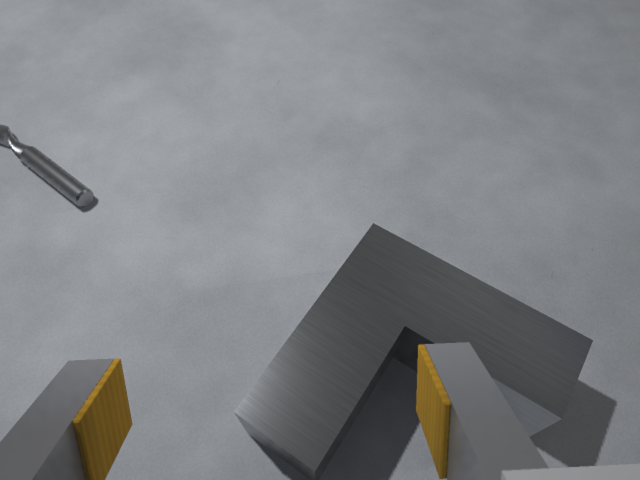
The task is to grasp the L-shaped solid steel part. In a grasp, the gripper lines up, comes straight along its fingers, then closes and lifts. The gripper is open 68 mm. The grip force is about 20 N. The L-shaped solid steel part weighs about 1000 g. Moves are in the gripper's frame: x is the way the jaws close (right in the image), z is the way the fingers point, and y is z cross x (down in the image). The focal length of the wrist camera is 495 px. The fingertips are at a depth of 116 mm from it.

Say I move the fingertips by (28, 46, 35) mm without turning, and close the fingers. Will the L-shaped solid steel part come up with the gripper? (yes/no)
no

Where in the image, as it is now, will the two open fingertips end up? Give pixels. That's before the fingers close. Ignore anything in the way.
(269, 443) and (473, 433)

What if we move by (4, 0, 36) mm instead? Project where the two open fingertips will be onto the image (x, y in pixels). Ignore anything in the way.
(181, 319) and (404, 309)

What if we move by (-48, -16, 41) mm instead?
(5, 272) and (232, 262)

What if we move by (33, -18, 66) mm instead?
(277, 230) and (469, 222)
